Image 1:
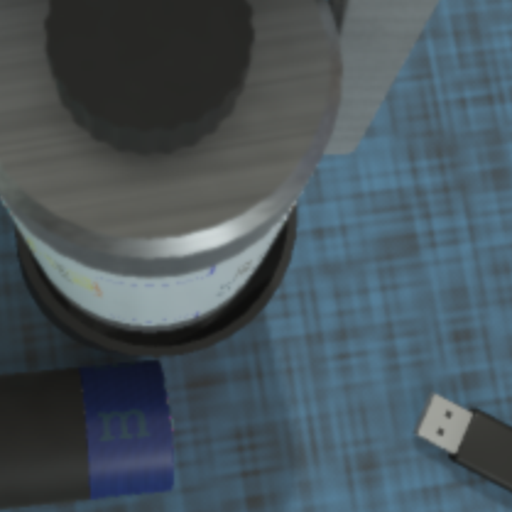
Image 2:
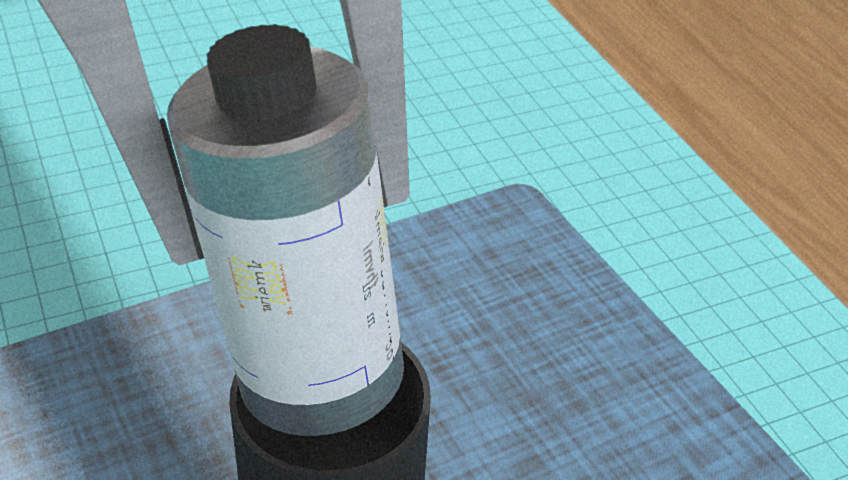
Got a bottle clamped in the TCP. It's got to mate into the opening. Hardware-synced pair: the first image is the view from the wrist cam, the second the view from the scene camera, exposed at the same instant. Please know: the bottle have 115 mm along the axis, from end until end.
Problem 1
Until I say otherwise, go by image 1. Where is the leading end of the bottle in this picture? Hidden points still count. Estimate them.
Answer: (149, 212)
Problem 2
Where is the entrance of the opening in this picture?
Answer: (157, 211)
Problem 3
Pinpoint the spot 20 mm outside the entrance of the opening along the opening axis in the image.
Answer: (167, 200)
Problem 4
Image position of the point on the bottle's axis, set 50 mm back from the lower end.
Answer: (149, 157)
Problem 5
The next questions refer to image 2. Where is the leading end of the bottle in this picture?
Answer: (322, 376)
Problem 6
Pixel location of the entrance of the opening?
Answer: (330, 393)
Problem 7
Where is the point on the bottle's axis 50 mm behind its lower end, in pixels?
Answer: (298, 253)
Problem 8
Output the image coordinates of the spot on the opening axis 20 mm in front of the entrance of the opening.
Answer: (329, 350)
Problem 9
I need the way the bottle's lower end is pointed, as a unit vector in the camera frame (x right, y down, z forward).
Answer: [0.08, 0.77, 0.64]
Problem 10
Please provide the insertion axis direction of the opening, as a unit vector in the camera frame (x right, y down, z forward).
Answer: [-0.04, 0.74, 0.67]
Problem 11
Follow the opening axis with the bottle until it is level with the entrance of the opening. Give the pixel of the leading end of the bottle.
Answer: (323, 398)
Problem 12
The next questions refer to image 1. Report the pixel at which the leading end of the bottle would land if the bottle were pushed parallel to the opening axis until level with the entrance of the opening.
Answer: (144, 217)
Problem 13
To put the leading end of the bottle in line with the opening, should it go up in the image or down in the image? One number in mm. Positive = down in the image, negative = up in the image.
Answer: -1.5
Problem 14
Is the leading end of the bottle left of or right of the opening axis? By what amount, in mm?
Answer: left, 2.8 mm
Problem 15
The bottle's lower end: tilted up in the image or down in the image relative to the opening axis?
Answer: down
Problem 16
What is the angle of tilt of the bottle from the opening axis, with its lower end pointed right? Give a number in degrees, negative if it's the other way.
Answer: 6
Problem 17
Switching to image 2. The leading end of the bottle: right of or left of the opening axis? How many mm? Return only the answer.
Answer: left, 2.3 mm
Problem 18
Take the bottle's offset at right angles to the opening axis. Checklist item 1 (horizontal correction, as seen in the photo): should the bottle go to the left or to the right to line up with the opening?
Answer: Right
